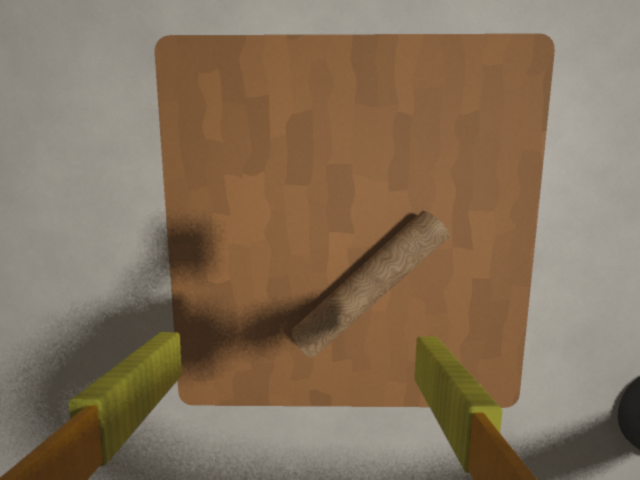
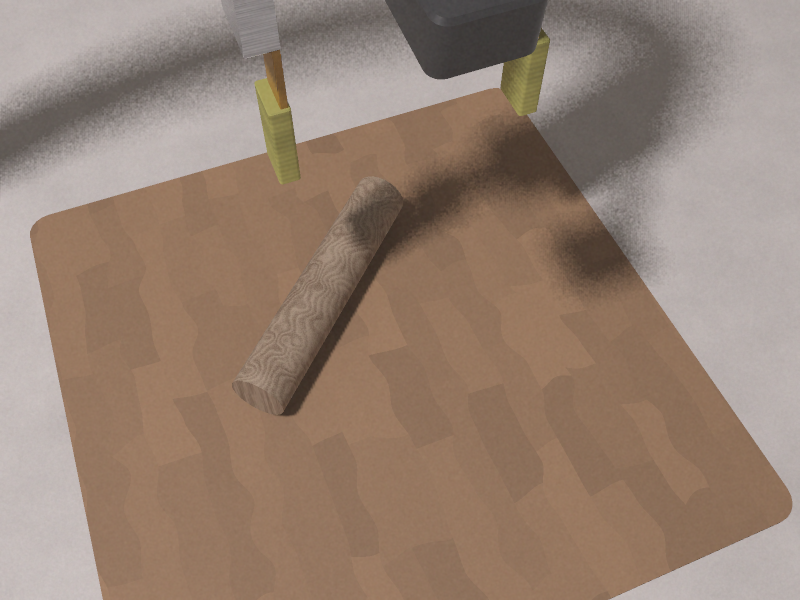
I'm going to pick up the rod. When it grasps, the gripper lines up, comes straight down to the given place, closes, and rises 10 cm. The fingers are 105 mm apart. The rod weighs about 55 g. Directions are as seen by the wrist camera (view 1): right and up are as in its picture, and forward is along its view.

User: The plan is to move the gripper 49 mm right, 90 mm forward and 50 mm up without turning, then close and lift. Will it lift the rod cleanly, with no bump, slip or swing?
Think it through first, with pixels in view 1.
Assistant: Open fingertips: (303, 242) and (434, 244)
Their height above the table: 11 mm
Way in: a finger hits the rod at (445, 233).
Answer: No.

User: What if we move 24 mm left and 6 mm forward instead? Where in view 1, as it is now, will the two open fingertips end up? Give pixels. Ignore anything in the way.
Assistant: (138, 348) and (359, 352)

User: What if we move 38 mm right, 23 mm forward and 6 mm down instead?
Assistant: (275, 345) and (469, 348)

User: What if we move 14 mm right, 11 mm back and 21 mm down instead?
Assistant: (200, 418) and (459, 423)

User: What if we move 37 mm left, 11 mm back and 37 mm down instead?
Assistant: (75, 458) and (333, 463)
